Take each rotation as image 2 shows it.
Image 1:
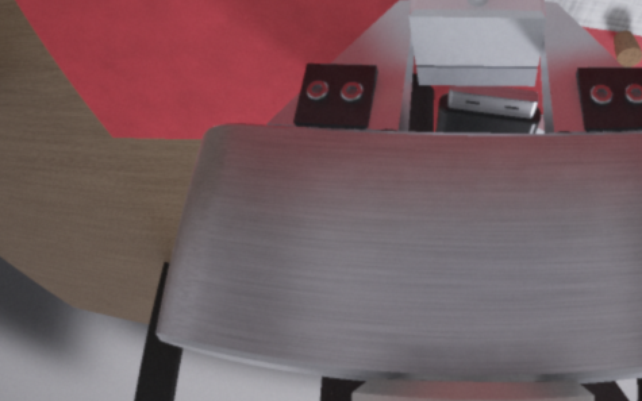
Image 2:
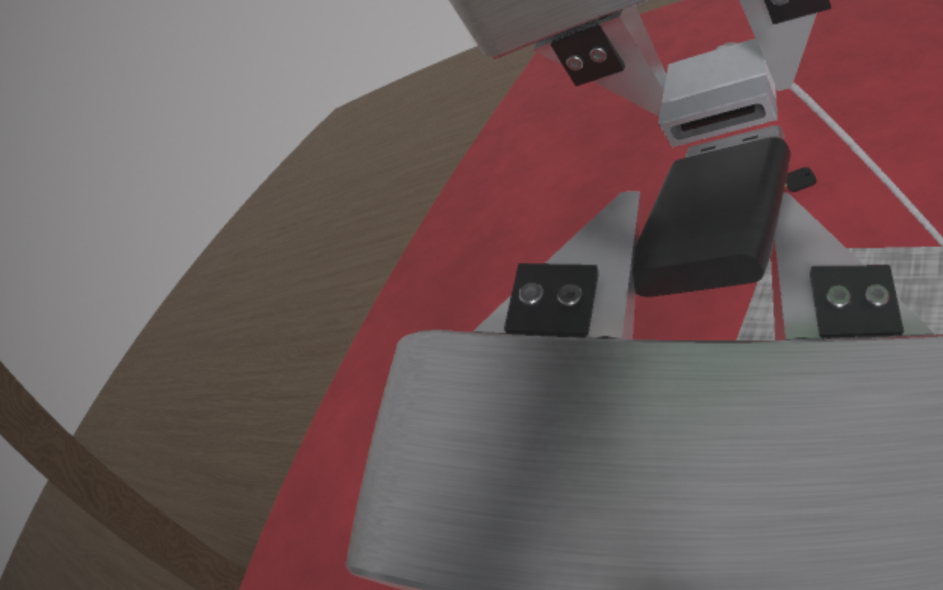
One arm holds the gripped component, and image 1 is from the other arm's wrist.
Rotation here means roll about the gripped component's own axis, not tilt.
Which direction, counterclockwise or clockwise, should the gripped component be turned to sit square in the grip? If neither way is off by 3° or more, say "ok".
clockwise

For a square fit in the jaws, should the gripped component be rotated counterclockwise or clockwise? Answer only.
clockwise
